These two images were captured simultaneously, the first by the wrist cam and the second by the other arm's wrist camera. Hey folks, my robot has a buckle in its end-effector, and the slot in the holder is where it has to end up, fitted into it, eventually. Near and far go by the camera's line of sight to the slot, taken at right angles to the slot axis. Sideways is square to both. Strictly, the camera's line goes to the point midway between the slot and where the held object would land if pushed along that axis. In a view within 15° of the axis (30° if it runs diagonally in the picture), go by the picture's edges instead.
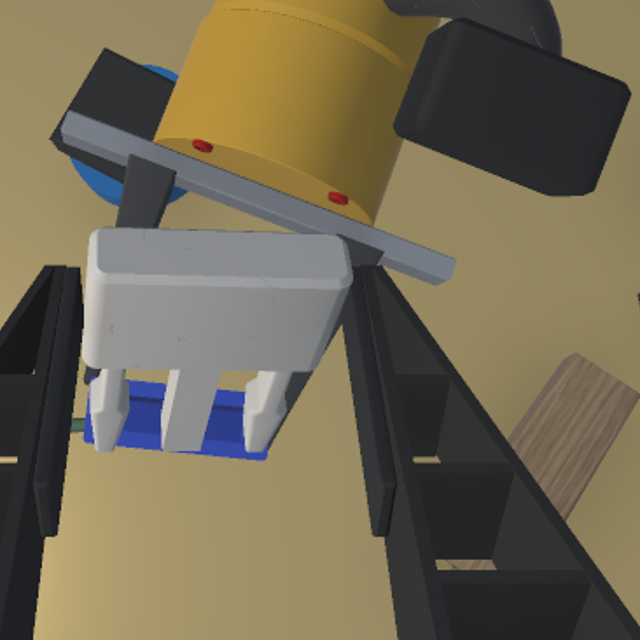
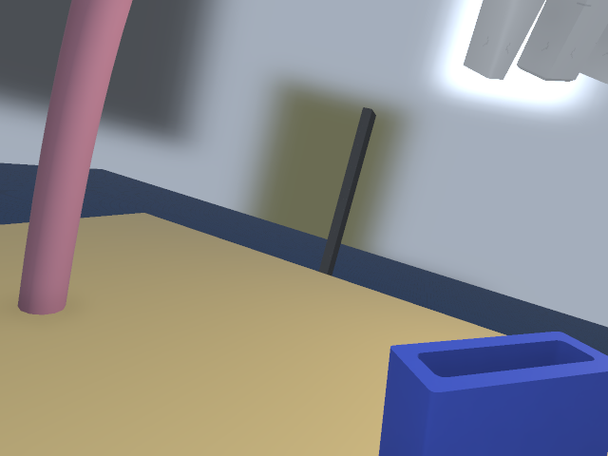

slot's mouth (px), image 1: [178, 418]
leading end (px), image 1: [179, 434]
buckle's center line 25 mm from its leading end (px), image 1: [197, 359]
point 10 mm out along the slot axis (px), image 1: [180, 417]
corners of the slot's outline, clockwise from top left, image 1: [104, 392], [256, 408], [252, 444], [99, 428]
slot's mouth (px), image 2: [507, 356]
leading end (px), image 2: [543, 74]
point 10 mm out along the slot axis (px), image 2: [516, 305]
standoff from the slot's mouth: 49.4 mm
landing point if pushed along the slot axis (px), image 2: [498, 345]
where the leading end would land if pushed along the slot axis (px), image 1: [169, 436]
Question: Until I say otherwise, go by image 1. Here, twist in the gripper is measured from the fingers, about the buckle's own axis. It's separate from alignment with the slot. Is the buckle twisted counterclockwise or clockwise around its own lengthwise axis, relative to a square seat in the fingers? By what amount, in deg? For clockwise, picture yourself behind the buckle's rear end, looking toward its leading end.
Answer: 4° counterclockwise
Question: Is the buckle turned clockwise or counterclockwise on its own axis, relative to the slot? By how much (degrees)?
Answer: 7° counterclockwise
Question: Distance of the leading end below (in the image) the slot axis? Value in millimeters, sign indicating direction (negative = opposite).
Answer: 3.9
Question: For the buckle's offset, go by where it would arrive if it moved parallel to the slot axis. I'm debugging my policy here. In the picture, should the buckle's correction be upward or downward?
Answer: Upward
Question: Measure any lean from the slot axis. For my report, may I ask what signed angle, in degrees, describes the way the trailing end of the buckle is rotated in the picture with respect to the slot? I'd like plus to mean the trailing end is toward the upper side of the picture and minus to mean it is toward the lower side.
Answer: +27°
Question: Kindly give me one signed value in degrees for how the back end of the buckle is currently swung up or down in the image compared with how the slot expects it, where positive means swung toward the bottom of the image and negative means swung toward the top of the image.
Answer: -27°
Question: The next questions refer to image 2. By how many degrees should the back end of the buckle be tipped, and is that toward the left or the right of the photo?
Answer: 18°, toward the left.
